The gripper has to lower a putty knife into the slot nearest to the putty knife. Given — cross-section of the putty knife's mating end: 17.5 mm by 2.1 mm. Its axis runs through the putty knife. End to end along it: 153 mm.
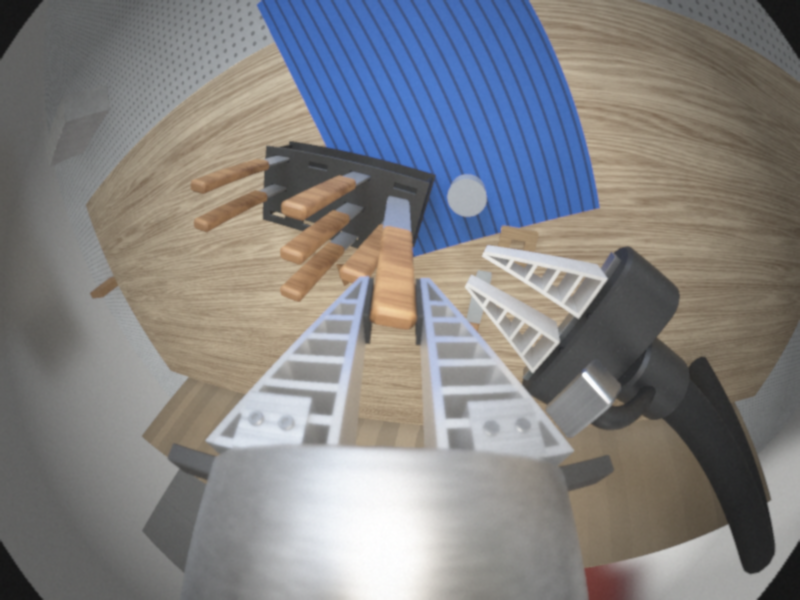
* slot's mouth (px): [405, 188]
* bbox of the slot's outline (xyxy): [393, 182, 416, 194]
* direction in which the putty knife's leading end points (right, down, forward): [0.01, -0.61, 0.80]
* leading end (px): [398, 198]
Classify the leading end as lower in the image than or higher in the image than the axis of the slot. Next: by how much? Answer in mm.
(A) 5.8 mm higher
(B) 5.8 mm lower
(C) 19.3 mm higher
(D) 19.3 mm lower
B
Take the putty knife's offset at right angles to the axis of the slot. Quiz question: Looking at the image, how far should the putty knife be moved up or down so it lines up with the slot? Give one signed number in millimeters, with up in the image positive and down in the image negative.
+5.8 mm
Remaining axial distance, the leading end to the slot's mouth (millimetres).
Unclear at this size: about 9 to 35 mm. A closer look would help.
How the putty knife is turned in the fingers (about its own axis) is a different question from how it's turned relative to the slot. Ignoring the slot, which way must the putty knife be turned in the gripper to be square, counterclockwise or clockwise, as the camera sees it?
It must be turned counterclockwise in the gripper.
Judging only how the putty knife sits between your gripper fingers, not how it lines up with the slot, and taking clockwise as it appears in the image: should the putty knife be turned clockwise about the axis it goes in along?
No
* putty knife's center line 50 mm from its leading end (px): [397, 220]
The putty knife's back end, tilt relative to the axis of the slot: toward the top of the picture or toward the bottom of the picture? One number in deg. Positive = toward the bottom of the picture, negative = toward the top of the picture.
3
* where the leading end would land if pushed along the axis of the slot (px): [402, 194]
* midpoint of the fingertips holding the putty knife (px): [394, 291]
